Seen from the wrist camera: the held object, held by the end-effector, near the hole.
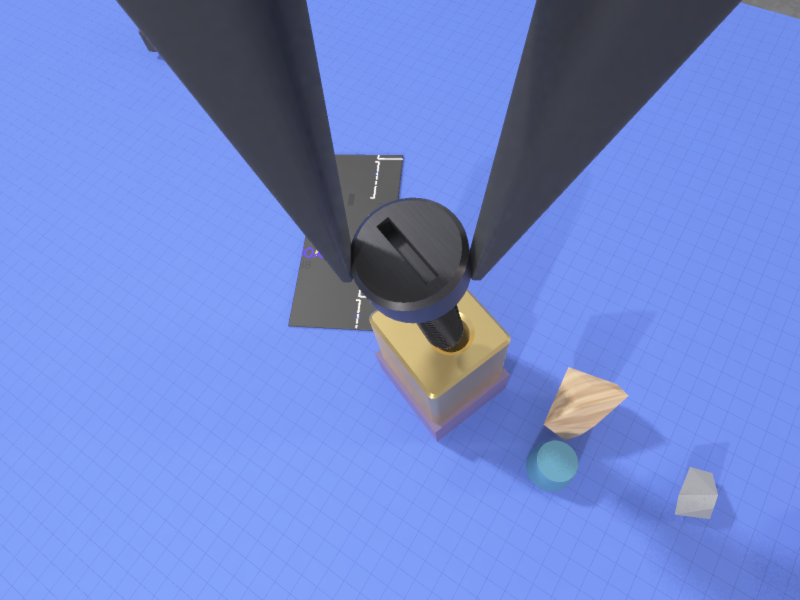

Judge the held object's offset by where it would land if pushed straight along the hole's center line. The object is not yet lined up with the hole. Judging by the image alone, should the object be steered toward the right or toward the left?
Toward the right
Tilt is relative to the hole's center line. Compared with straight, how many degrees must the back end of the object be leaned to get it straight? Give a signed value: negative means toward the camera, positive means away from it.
+7°
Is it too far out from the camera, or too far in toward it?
Too far in toward the camera, 5 mm.
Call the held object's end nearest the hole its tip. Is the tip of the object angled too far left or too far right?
Too far right
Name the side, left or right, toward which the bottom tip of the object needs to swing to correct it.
left
